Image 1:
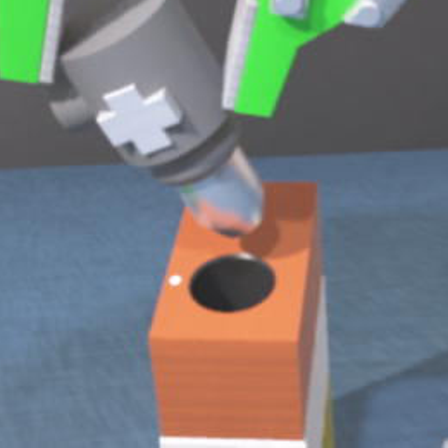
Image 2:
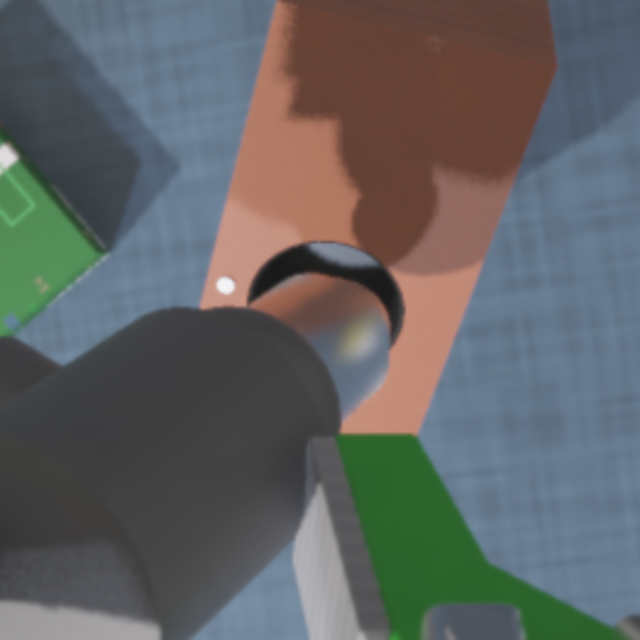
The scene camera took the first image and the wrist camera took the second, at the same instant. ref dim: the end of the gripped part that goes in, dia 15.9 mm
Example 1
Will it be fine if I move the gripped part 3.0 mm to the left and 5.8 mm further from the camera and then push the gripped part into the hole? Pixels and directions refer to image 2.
Not yet. Swing the gripped part's back end 24 degrees to the right, pivoting on its tip. Then make that move, and push it straight in.
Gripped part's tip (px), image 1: (243, 221)
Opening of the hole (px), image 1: (232, 282)
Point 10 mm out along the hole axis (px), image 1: (229, 245)
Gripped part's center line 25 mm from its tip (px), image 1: (186, 134)
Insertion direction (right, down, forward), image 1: [0.03, 0.89, 0.45]
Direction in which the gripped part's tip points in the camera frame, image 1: [0.43, 0.80, 0.42]
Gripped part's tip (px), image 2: (348, 321)
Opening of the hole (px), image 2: (324, 310)
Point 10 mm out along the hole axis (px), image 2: (316, 352)
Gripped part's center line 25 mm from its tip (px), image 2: (229, 415)
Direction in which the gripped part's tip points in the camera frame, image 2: [0.62, -0.39, 0.68]
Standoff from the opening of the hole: 11.6 mm
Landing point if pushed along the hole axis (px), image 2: (356, 273)
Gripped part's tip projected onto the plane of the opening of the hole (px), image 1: (246, 263)
